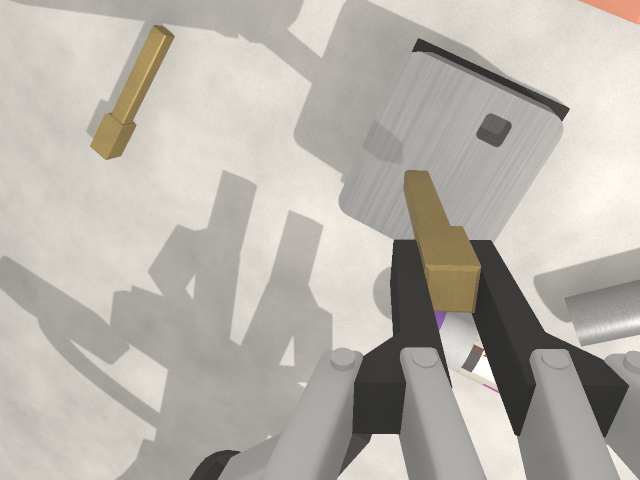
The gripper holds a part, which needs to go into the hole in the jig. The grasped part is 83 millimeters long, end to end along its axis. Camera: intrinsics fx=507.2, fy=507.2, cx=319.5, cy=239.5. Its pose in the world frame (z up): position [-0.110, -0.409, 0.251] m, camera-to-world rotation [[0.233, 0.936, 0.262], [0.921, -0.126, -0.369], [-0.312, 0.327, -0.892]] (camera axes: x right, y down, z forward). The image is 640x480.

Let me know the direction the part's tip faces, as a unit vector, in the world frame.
[-0.14, -0.22, -0.97]

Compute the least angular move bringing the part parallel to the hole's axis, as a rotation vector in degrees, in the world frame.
[13, -8, 0]

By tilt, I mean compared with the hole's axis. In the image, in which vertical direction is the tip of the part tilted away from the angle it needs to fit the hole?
Up

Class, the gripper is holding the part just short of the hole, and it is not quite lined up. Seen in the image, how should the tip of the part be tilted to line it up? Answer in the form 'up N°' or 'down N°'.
down 4.7°

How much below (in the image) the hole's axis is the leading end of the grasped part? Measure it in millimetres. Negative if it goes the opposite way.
+19

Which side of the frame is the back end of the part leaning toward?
Right

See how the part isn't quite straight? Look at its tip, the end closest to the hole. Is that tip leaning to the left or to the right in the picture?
Left

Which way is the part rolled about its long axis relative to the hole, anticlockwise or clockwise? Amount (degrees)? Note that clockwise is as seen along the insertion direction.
22.8° anticlockwise

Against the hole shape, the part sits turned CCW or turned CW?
CCW

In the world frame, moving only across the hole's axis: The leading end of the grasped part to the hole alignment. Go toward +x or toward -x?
-x

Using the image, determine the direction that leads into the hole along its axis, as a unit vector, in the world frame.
[0.00, 0.00, -1.00]

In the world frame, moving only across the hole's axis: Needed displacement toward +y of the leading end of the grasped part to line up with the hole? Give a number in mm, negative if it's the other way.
+30

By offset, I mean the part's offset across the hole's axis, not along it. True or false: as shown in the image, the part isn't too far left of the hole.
False
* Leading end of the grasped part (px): (416, 181)
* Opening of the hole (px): (493, 130)
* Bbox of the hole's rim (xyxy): [474, 111, 513, 148]
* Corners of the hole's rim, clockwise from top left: (488, 111), (513, 123), (499, 148), (474, 136)
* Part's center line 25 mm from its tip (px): (423, 204)
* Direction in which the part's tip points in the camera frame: [0.07, -0.42, 0.91]
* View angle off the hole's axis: 7.6°
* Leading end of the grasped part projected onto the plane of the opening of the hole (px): (421, 172)
